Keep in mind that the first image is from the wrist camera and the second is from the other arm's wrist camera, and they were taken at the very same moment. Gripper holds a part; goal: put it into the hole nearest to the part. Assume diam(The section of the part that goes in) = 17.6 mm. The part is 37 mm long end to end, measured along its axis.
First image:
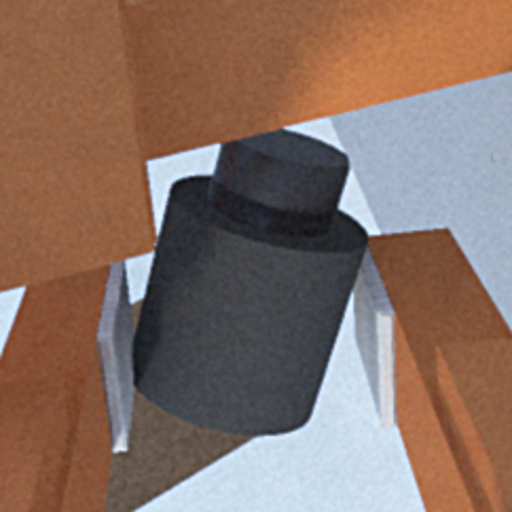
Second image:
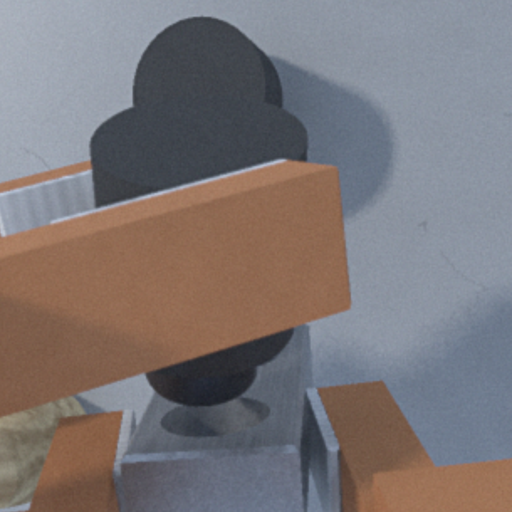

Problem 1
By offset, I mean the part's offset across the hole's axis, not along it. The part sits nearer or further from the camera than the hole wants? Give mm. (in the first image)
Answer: Nearer, 2.6 mm.
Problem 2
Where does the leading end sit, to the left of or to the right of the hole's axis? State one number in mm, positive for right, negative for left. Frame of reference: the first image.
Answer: -2.4
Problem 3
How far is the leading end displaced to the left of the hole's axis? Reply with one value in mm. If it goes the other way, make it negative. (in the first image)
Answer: 2.4
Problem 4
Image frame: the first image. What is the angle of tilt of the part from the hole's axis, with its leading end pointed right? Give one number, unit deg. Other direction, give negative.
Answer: 19
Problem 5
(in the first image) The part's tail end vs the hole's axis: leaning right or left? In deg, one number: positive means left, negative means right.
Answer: 19
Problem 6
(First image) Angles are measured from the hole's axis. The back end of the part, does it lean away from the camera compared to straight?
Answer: No
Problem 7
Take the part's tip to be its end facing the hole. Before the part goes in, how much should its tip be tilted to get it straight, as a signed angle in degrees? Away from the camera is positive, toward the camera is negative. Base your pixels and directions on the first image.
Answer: -3°
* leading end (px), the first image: (288, 144)
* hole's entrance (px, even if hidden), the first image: (302, 74)
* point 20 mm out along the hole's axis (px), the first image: (310, 217)
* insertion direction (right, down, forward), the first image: [-0.13, -0.86, -0.49]
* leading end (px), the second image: (201, 373)
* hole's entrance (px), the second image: (214, 416)
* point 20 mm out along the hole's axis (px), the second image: (201, 293)
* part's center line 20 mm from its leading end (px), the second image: (199, 257)
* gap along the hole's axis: 8.5 mm
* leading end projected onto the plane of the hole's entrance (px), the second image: (207, 423)
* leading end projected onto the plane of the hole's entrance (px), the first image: (284, 81)
